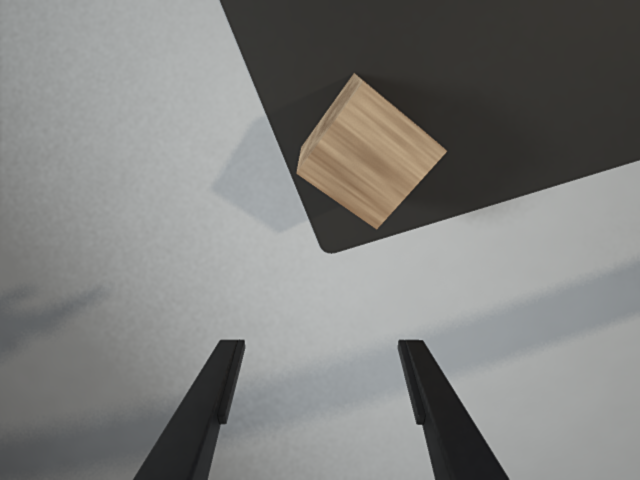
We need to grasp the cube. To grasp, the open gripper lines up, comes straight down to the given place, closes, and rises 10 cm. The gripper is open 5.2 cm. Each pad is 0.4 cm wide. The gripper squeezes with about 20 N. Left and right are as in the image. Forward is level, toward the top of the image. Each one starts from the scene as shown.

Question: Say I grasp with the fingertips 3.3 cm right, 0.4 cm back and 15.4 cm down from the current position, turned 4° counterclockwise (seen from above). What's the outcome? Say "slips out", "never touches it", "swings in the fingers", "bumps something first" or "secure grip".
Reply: slips out

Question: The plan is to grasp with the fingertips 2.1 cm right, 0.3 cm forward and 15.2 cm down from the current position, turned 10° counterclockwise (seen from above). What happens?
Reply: A finger hits the cube on the way in.

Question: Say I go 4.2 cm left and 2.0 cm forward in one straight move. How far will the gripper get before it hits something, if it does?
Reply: All the way
